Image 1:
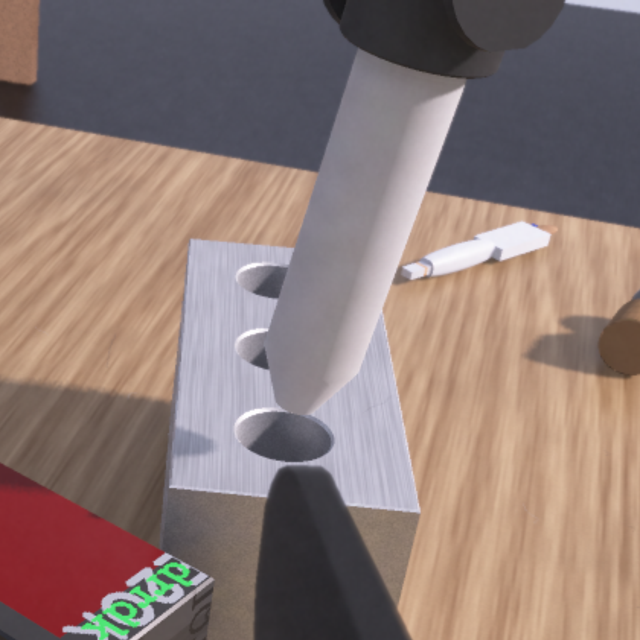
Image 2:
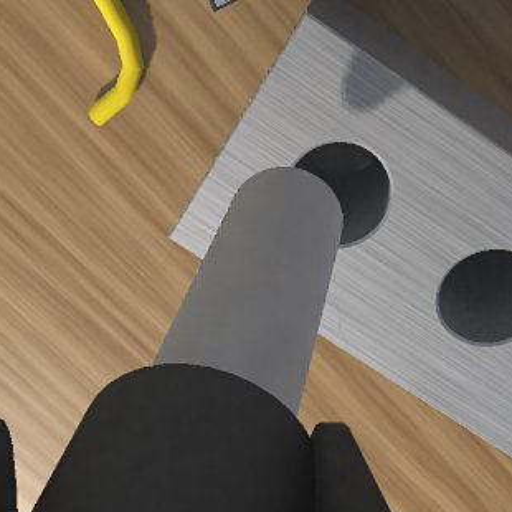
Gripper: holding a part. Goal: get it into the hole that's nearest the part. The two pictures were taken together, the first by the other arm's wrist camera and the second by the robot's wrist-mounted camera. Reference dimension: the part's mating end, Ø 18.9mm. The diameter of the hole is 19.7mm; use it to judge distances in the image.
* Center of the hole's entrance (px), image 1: (284, 434)
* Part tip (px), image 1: (295, 403)
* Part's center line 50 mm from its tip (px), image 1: (376, 168)
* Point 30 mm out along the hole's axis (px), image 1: (305, 305)
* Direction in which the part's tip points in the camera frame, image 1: [-0.19, 0.81, 0.55]
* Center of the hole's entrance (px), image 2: (337, 195)
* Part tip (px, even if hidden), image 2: (295, 193)
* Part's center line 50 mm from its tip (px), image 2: (237, 352)
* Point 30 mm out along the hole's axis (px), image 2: (330, 252)
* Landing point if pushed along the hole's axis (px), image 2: (300, 173)
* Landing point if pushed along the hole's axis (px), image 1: (286, 455)
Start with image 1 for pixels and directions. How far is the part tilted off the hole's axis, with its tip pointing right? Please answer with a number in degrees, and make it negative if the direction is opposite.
-8
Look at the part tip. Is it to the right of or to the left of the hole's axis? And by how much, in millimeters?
Right, 1.2 mm
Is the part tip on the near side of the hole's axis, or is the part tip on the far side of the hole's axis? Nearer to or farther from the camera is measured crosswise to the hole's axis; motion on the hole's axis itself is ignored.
Near side
